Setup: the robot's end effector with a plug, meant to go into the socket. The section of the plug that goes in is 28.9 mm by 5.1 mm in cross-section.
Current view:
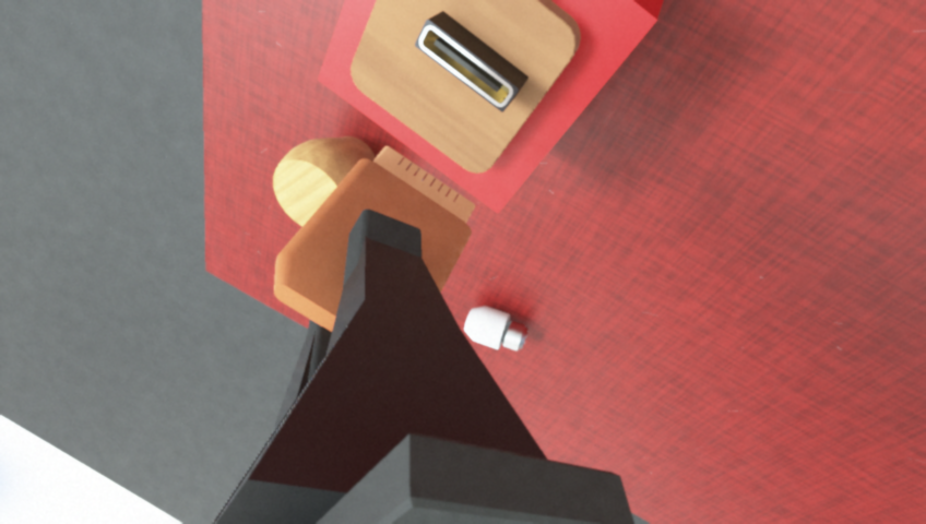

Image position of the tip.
x=428, y=180
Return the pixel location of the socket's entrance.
x=465, y=67
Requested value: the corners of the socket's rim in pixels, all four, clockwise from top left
x=429, y=27, x=511, y=90, x=501, y=105, x=421, y=44
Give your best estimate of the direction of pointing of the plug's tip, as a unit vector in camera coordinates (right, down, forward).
[0.35, -0.69, 0.64]
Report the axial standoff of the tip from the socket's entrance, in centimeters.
3.1
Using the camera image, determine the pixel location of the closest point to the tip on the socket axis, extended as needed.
x=421, y=104
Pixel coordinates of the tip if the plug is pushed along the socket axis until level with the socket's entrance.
x=468, y=135
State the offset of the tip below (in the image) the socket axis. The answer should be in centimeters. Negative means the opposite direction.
+2.1
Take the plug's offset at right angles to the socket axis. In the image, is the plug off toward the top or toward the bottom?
Bottom
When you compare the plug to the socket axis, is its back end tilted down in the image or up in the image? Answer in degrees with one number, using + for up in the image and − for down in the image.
-9
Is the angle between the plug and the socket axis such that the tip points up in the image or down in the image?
up
